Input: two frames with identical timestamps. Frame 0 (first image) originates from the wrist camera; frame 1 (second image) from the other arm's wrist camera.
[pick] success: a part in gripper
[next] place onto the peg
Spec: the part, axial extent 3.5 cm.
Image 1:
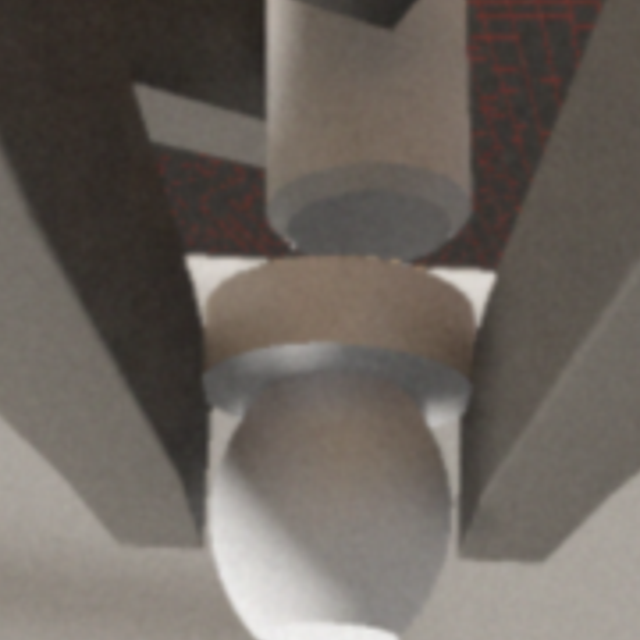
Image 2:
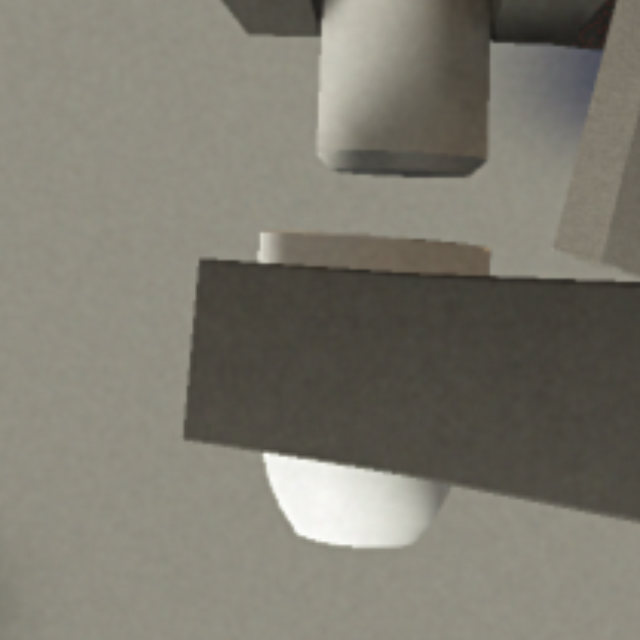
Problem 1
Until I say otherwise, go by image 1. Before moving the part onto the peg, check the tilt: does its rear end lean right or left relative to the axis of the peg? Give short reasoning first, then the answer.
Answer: Leading end at [339, 311]
30 mm back along its center line: [328, 592]
If it were straight, that would be at [341, 591]
The difference has a component of 13.3 px left
At about 10.07 px/mm, that's 13.3 / 10.07 = 1.3 mm
Its rear end leans asin(1.3 / 30) = 2° that way, so its leading end points right
So: left
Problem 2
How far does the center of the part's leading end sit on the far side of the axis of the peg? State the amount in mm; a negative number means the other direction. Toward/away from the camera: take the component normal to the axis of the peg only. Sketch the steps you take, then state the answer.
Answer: Image 1: leading end at [339, 311], peg at [368, 230]
Image 2: leading end at [375, 239], peg at [401, 173]
Let g be the gap along the axis, d the offset away from image 1's camera, and s the offset to the right in image 1
s ≈ -3.1 mm
In image 1 it looks 8.2 mm out along the axis: 0.89 g + 0.45 d = 8.2
In image 2 it looks -2.9 mm across the axis (right is positive): -0.91 d + 0.42 s = -2.9
Solving: g = 8.3 mm, d = 1.8 mm
So: +1.8
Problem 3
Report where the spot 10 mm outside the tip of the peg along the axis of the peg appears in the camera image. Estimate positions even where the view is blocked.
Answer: [369, 318]
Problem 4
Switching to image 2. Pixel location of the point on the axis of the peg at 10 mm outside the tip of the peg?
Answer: [398, 254]
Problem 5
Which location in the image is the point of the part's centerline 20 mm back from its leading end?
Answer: [364, 407]
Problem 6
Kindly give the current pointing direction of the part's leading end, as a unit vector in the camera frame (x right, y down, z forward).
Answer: [0.08, -0.98, 0.16]
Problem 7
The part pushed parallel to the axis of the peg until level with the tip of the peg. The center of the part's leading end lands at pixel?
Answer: [378, 171]
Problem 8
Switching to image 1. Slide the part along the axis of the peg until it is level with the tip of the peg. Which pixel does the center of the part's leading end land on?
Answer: [339, 238]
